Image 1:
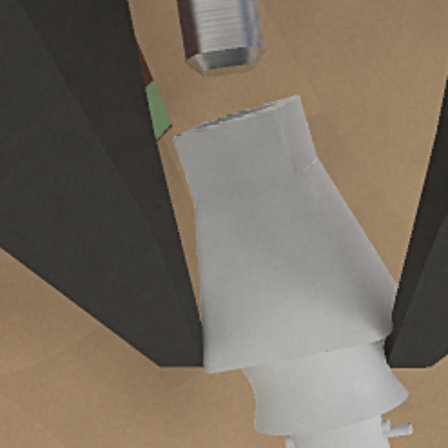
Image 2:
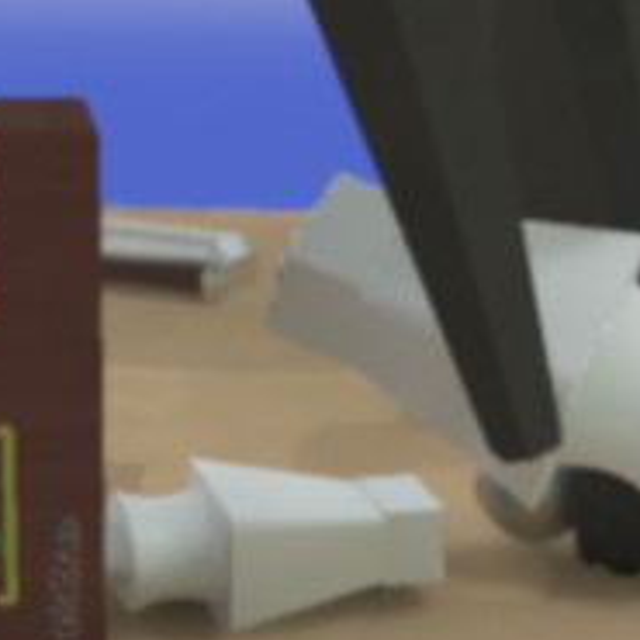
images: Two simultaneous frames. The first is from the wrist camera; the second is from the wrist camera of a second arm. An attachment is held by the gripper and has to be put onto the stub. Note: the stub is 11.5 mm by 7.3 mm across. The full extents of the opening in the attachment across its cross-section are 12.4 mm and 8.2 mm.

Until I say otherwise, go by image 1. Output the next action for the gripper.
Swing the attachment's back end 9° left and 18° toward the camera, pivoting on its leading end. Turn it 22° clockwise, as seen from its back end. Shift the attachment 3.2 mm away from the camera. Then push it straight on.
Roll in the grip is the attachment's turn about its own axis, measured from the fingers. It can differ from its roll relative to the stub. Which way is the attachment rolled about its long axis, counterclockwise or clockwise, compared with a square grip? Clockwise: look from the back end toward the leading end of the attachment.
counterclockwise
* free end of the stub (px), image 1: (228, 70)
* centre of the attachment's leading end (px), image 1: (236, 115)
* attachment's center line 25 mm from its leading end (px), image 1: (289, 283)
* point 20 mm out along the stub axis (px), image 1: (250, 211)
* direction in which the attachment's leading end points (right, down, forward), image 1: [-0.29, -0.88, -0.39]
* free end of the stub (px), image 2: (242, 273)
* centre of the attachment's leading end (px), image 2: (302, 251)
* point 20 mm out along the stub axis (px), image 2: (411, 294)
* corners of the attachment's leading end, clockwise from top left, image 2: (340, 168), (321, 251), (263, 336), (282, 251)
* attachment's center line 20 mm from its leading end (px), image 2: (475, 322)
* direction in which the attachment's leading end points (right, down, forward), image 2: [-0.91, -0.38, 0.14]
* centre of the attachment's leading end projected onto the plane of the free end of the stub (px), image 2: (243, 244)
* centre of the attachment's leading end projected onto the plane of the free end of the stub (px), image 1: (228, 63)
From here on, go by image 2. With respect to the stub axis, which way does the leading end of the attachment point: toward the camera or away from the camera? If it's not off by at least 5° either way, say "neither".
toward
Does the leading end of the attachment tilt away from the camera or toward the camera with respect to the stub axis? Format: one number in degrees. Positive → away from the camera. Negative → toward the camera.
-14
